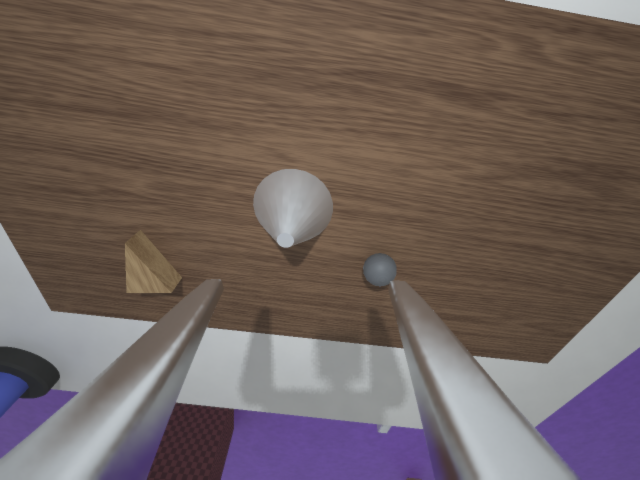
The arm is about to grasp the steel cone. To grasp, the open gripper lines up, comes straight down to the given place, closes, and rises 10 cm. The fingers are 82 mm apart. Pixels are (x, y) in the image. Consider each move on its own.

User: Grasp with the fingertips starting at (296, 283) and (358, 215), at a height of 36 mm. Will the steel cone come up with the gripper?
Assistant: No

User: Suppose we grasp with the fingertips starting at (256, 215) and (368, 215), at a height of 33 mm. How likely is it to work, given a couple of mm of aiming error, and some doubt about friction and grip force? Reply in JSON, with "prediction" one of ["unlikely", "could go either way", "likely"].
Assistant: {"prediction": "unlikely"}
